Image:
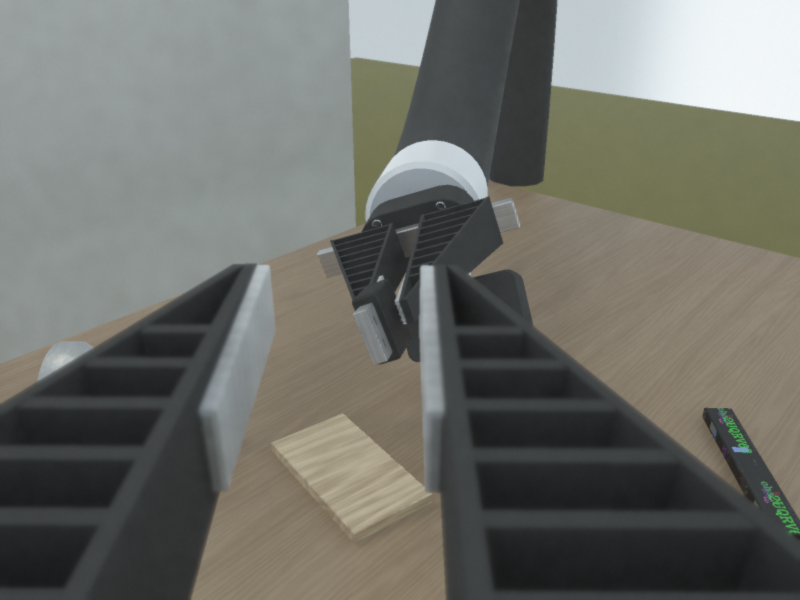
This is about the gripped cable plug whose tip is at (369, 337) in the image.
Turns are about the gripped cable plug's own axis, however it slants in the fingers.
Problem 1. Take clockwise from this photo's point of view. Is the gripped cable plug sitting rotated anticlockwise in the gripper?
yes
